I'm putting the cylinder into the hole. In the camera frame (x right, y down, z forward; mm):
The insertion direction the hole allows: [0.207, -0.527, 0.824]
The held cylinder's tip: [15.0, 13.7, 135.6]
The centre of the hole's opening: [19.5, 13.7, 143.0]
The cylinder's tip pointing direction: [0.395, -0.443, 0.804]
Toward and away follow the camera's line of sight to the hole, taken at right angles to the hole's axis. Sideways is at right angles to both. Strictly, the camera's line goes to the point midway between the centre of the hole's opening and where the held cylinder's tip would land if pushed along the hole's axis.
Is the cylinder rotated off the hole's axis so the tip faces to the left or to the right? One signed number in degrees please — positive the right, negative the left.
11.6
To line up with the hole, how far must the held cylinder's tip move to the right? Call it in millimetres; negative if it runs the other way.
3.4
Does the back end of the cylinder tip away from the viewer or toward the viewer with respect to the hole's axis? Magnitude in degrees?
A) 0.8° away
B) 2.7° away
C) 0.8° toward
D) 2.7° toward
D
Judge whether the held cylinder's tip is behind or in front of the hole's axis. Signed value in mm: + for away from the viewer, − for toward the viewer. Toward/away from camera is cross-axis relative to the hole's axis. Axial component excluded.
-3.7
